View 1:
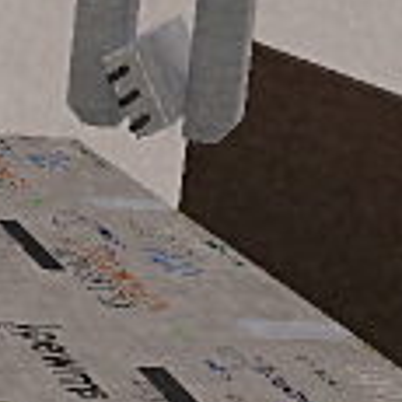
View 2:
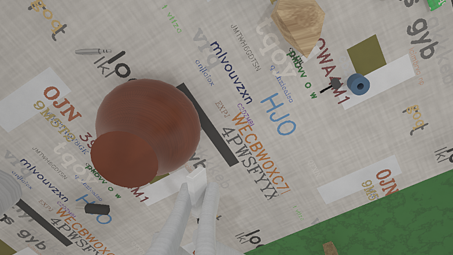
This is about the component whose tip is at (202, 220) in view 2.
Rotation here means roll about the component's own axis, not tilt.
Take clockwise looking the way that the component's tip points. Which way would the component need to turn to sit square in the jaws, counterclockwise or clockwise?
counterclockwise
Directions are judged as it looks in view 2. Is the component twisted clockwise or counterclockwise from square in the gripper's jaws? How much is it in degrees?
clockwise, 30°
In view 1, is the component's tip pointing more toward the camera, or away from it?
toward
